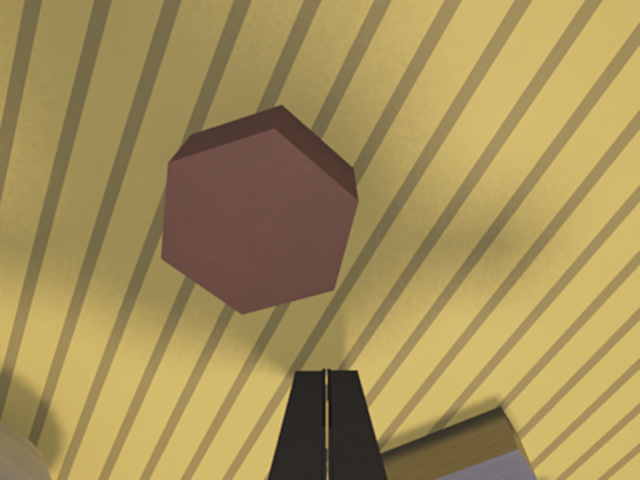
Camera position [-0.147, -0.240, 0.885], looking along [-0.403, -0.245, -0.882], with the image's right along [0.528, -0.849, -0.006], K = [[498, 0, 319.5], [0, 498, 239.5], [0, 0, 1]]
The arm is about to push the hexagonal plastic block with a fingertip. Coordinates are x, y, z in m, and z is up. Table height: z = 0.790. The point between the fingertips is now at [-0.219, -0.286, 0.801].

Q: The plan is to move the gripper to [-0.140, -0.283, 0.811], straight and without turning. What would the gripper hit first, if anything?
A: Nothing

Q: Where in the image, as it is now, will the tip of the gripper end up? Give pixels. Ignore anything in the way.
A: [589, 105]

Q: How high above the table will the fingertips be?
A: 0.021 m

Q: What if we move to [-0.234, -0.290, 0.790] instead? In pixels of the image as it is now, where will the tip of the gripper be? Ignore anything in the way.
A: [307, 405]

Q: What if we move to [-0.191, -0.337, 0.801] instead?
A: [573, 406]
